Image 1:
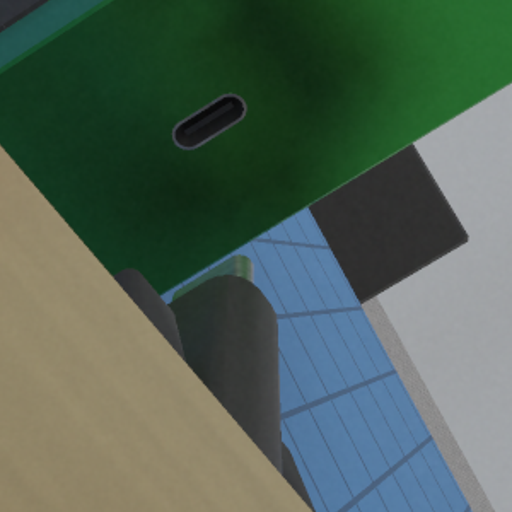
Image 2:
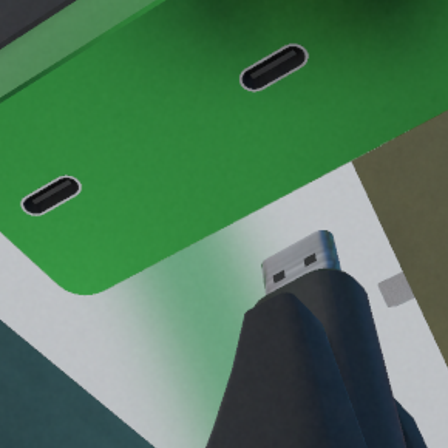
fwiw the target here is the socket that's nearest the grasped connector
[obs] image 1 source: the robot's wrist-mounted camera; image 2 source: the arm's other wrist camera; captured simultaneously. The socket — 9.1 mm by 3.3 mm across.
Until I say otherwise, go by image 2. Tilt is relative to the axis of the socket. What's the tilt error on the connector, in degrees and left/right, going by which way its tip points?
3.6° left
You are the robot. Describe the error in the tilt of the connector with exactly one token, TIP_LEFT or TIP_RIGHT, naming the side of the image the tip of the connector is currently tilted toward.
TIP_LEFT
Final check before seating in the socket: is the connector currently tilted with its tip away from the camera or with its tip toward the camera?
It is tilted with its tip 3.6° toward the camera.
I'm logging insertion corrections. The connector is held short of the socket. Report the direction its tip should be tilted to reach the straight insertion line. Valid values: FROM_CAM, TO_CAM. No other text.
FROM_CAM
